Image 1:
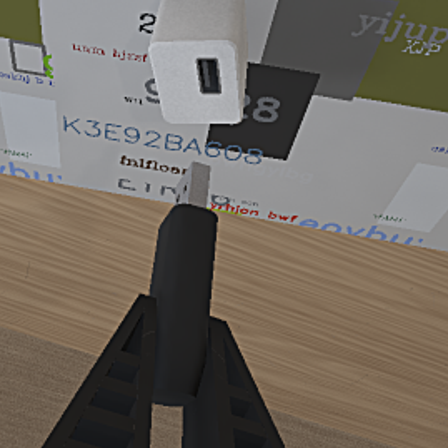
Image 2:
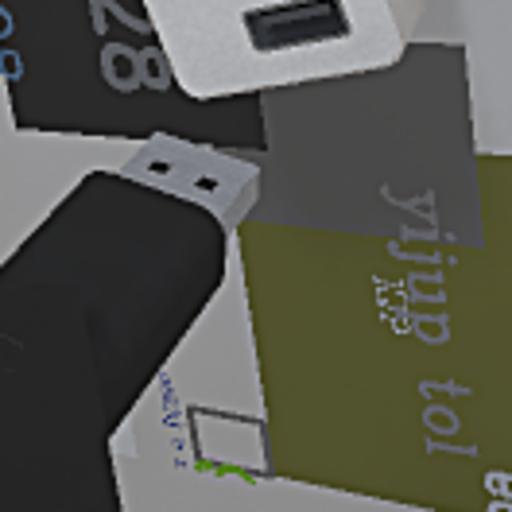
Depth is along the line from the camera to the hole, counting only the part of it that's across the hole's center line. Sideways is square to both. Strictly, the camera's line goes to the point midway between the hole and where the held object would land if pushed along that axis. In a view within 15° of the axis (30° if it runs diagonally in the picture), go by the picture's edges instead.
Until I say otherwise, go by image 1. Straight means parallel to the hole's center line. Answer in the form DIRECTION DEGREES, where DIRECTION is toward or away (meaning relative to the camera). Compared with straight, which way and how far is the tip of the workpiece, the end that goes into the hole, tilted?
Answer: toward 5

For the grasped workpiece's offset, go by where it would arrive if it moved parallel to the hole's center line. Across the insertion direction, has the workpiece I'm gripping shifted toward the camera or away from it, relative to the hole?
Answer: It has shifted toward the camera.

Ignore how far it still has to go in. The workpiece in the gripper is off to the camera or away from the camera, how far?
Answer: To the camera, 1.4 mm.

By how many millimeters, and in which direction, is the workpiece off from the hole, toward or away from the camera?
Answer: 1.4 mm toward the camera

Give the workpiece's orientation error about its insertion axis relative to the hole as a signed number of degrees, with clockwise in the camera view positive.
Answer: 26°
